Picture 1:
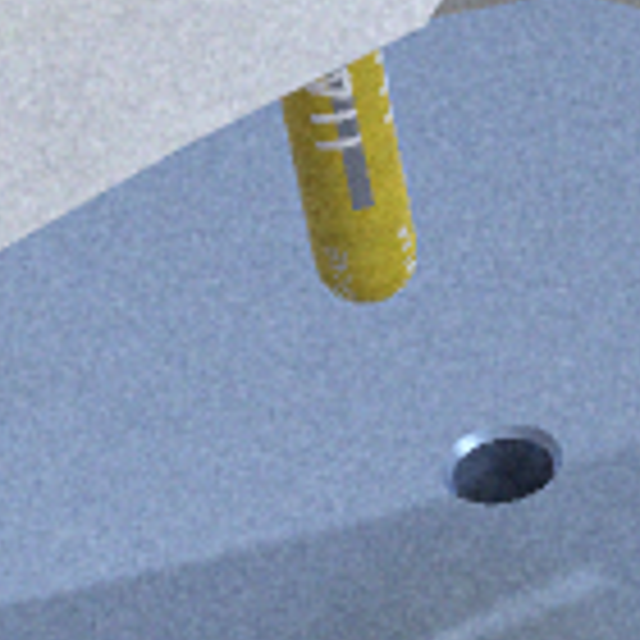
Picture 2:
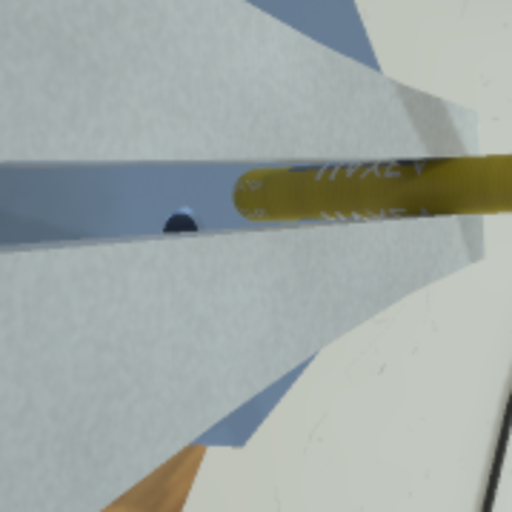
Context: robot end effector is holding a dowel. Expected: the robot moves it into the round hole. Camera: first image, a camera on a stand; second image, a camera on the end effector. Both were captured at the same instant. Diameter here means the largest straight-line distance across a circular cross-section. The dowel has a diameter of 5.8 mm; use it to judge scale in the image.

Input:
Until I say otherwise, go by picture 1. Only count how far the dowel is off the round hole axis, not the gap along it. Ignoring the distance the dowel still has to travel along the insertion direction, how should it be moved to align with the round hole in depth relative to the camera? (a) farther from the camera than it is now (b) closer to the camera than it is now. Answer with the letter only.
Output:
b

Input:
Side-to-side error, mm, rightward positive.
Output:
-5 mm

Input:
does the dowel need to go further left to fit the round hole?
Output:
no

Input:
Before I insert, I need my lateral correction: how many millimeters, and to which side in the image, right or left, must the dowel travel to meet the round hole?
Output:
5 mm, right
